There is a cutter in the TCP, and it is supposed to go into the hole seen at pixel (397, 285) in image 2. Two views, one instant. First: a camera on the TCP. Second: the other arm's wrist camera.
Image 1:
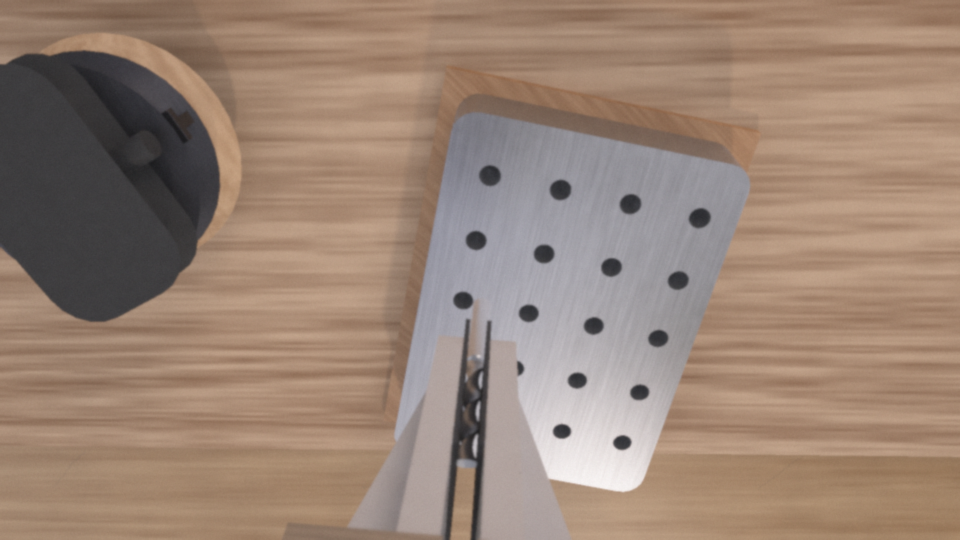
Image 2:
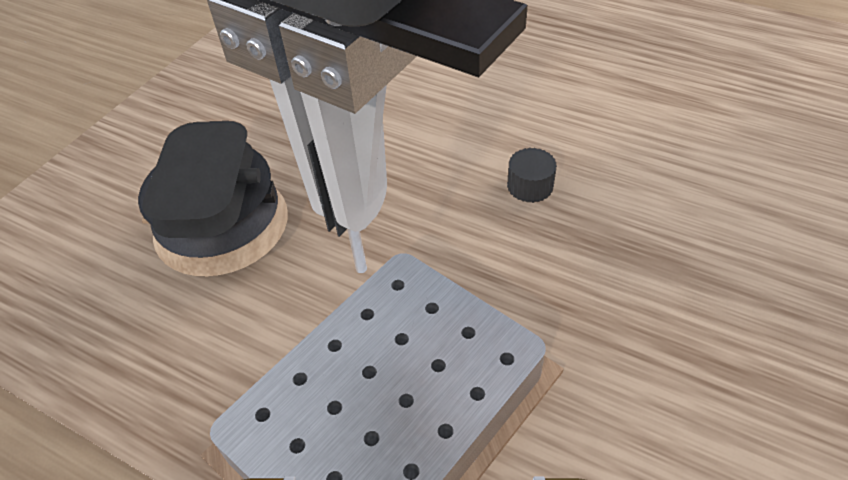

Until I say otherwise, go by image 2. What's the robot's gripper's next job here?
Move the cutter 11.6 mm right and 13.4 mm to the far side. Then push it straight in.
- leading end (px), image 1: (481, 304)
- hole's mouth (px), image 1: (490, 175)
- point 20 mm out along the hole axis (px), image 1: (487, 207)
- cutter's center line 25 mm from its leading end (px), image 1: (475, 371)
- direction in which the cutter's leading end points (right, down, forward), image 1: [0.05, -0.44, 0.90]
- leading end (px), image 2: (361, 269)
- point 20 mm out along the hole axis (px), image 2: (393, 251)
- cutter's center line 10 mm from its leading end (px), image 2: (357, 249)
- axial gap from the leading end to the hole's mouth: 29.9 mm
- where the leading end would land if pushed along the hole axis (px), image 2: (371, 319)
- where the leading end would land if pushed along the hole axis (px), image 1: (486, 245)
